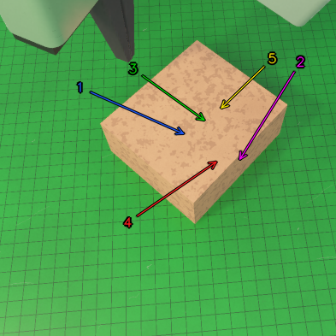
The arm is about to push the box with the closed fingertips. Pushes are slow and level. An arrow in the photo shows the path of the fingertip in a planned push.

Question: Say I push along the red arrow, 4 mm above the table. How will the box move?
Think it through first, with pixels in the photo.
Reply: The push goes from [137, 215] to [216, 161].
In the photo, it goes mostly right.
The center of mass is at [196, 128]. Projected to the push's height, it's at [196, 139].
The push's line passes below the center of mass.
Pushing right, below the center of mass, turns it counterclockwise.
Answer: It slides, and turns counterclockwise by about 30° (seen from above).
